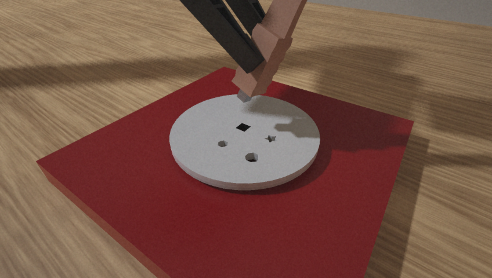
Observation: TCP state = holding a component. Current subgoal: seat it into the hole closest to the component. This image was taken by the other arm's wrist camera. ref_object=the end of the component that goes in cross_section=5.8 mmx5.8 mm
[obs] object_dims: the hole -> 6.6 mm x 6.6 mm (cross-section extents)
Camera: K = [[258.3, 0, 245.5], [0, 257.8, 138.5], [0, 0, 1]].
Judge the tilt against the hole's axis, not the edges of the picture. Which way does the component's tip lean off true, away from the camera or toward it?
Away
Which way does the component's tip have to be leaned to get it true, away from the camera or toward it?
Toward
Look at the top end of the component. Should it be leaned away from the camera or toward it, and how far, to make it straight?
Away from the camera, 2.8 degrees
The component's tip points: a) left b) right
a
